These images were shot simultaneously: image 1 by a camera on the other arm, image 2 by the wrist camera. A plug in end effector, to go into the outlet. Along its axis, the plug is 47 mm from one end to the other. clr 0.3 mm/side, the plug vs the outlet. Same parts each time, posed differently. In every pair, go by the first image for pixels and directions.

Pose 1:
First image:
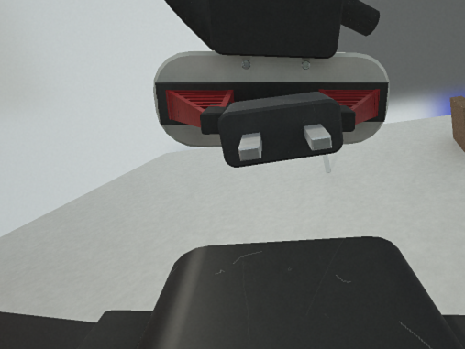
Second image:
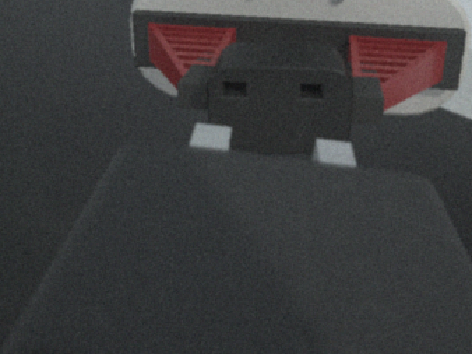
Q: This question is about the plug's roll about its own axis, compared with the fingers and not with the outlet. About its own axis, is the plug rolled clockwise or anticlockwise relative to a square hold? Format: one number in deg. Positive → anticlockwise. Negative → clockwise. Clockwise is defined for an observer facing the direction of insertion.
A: -7
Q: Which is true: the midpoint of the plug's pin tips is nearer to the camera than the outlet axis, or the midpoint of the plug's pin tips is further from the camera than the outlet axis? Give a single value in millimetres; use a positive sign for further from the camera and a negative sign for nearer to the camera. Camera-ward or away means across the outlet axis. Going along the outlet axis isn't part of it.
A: -9.0
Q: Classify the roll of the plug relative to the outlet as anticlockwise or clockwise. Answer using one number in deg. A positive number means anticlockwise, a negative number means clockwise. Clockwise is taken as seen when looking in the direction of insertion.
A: -7
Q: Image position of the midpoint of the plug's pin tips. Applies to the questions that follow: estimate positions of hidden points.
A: (286, 148)

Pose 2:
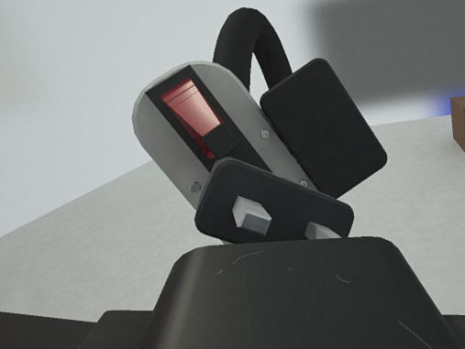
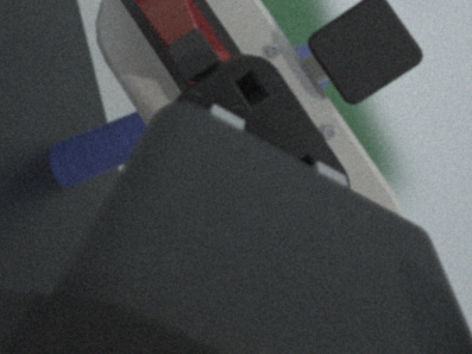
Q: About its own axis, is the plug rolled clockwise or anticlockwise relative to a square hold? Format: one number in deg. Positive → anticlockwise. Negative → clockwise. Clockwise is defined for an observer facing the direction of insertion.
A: -30
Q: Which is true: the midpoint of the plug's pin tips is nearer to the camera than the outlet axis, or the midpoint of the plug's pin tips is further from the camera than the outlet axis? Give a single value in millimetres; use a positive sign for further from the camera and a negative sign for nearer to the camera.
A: +2.7
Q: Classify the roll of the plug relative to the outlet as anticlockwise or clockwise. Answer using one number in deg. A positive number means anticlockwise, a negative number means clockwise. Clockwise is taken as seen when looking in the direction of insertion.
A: +26
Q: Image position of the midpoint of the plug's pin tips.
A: (300, 238)

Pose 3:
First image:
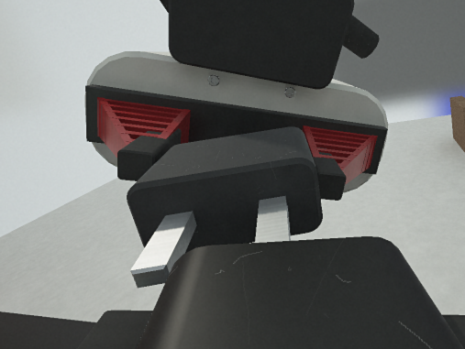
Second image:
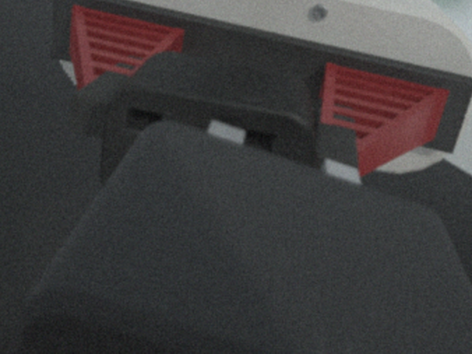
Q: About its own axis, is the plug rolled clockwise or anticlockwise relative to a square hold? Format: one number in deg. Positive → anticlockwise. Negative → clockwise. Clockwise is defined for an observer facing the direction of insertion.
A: -18
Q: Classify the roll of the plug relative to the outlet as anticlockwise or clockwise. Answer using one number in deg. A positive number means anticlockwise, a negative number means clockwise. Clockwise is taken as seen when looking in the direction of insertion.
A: -9
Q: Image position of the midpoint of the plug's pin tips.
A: (212, 267)

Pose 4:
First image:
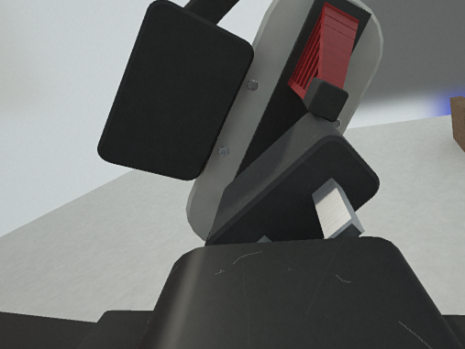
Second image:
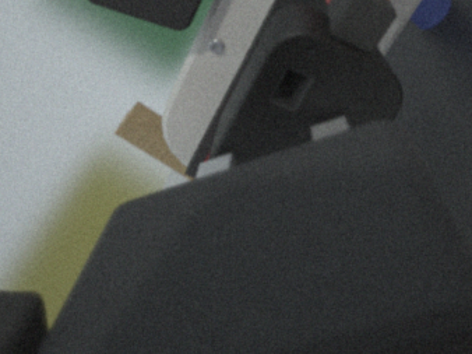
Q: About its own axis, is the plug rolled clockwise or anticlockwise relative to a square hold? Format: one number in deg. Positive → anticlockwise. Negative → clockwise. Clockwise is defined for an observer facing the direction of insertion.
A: +22
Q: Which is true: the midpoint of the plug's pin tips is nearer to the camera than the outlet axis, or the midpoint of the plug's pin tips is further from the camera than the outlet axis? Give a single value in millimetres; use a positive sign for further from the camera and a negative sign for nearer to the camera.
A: +2.2
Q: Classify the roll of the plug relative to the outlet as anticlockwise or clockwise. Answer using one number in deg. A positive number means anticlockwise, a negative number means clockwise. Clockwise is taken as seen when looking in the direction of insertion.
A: -43
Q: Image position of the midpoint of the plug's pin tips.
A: (301, 274)
